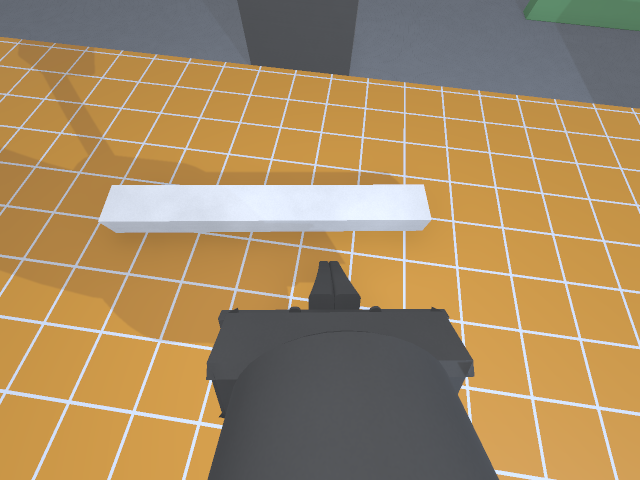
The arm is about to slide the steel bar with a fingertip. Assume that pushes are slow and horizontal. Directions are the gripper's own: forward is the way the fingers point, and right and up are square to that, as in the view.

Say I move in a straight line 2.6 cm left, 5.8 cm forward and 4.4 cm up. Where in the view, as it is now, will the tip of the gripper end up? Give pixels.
(290, 169)

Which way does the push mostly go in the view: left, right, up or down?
up

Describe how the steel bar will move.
It slides, and turns counterclockwise by about 25° (seen from above).
